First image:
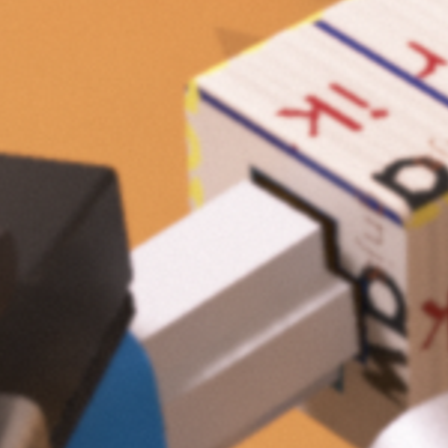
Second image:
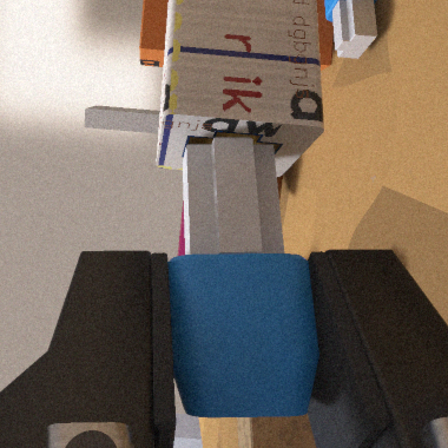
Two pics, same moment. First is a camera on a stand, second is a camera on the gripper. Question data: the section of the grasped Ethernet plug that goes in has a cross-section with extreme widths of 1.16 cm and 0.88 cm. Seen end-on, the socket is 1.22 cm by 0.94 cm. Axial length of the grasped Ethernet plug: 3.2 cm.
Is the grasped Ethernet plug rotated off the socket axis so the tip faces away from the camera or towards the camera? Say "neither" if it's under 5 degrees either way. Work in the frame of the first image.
neither

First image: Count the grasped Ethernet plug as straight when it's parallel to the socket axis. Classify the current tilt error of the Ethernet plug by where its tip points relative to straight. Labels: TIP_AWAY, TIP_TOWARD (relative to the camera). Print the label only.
TIP_TOWARD

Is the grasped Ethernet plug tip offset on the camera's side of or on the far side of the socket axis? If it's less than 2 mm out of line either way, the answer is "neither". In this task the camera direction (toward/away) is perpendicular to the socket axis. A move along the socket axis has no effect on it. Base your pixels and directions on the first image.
neither
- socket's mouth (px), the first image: (297, 279)
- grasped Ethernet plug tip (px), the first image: (295, 278)
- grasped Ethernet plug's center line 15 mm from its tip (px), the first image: (103, 401)
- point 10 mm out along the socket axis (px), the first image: (169, 350)
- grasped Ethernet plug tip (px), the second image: (225, 152)
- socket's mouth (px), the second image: (229, 150)
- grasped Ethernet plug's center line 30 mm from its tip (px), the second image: (241, 389)
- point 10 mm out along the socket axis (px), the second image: (228, 219)
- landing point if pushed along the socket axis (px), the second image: (225, 148)
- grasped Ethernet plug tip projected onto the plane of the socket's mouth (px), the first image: (302, 273)
